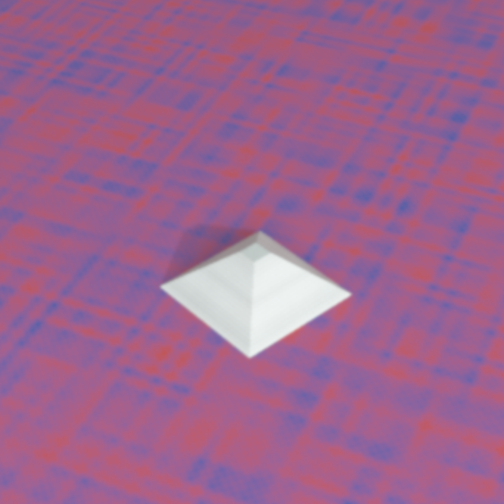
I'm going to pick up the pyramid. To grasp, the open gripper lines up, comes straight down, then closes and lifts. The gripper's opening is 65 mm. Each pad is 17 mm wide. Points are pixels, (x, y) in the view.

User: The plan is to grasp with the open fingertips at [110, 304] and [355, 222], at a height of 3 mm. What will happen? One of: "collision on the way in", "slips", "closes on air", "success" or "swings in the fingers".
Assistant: slips
